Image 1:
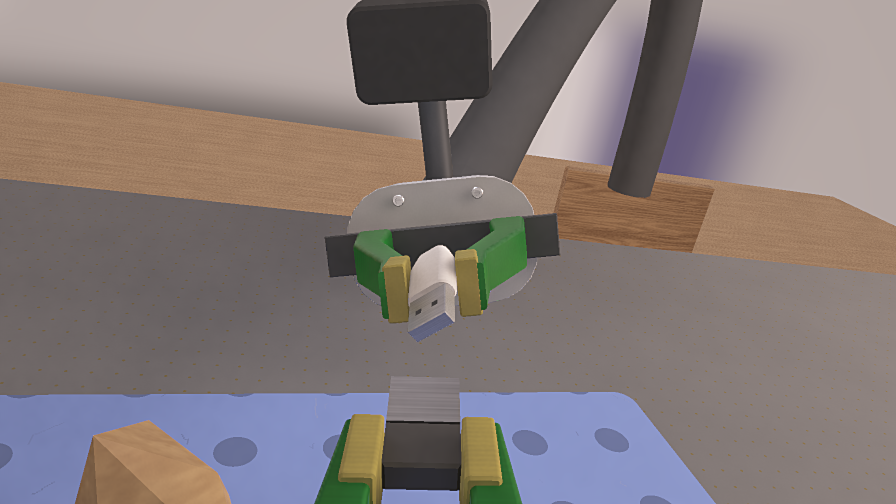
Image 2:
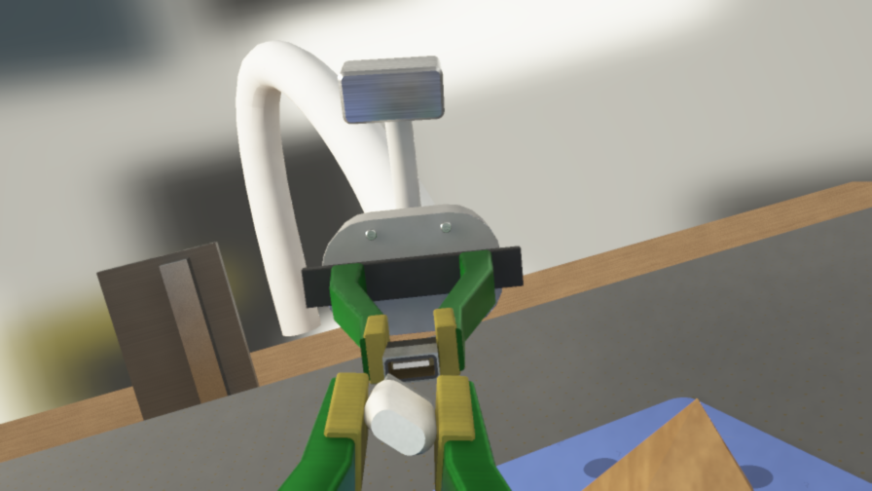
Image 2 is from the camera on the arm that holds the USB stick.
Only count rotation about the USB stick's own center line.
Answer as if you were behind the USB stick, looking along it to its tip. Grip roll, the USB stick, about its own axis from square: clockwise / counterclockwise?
Clockwise
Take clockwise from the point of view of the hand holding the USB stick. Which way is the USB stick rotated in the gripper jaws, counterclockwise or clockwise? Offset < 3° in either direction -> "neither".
Clockwise
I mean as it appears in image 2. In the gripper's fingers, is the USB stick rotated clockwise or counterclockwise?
Clockwise
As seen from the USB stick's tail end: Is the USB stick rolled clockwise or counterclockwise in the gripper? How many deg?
Clockwise, 30°
